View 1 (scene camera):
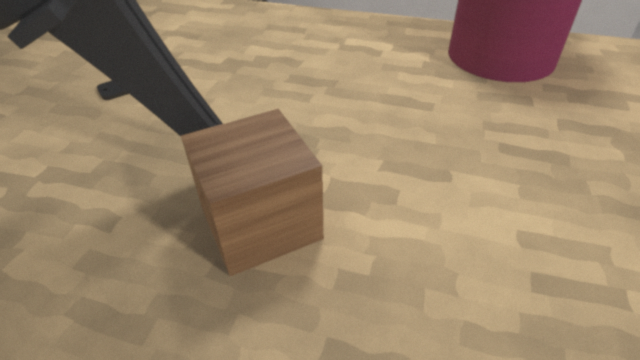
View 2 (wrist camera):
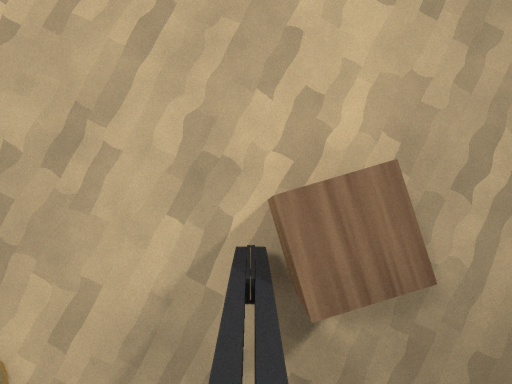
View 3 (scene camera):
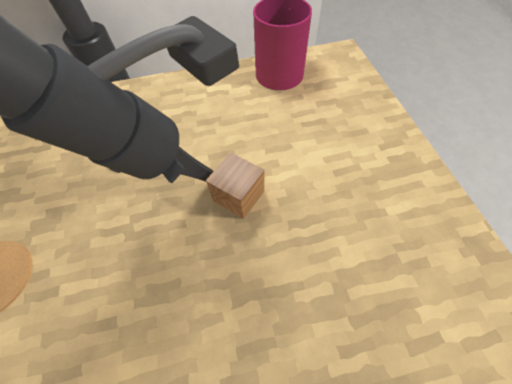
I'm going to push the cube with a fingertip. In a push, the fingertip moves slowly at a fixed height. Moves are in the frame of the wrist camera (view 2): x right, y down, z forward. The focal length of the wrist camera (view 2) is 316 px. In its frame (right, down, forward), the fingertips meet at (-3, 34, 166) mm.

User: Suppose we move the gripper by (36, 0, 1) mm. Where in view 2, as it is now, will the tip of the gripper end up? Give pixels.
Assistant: (318, 256)

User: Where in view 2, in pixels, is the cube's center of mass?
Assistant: (337, 234)

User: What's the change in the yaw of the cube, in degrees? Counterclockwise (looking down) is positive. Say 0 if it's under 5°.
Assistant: 16
